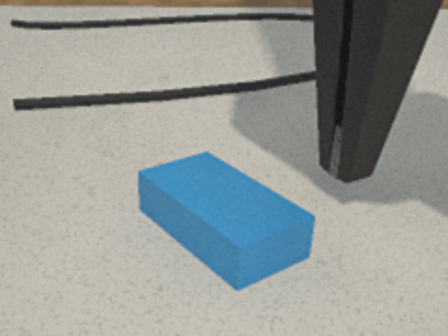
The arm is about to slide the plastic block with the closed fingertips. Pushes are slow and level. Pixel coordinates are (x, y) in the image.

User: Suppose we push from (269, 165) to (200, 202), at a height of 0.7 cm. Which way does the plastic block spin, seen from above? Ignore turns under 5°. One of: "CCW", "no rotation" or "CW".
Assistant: CCW

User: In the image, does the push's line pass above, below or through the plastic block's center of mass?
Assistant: Above it

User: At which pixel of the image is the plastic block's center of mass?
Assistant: (220, 212)

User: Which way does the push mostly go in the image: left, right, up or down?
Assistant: left
